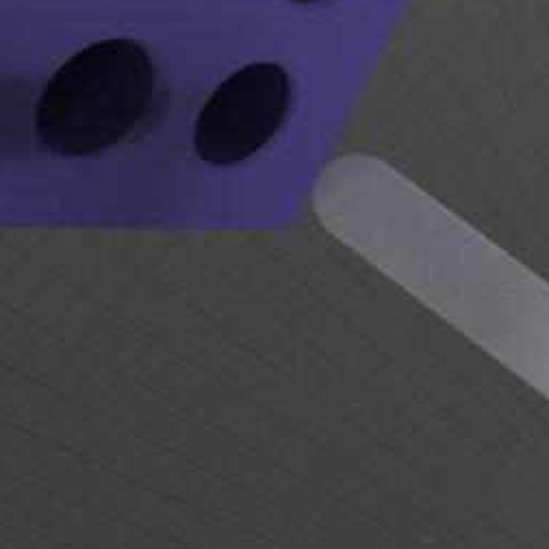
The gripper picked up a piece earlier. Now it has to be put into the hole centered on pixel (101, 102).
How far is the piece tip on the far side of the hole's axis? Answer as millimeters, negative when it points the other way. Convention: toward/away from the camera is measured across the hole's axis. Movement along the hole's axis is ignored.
14
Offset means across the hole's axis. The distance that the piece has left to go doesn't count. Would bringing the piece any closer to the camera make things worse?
No
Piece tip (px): (328, 175)
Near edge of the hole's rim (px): (60, 73)
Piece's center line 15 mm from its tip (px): (441, 260)
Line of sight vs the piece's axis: 58°
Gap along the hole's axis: 14 mm
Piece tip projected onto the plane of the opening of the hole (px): (228, 100)
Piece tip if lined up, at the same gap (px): (208, 185)
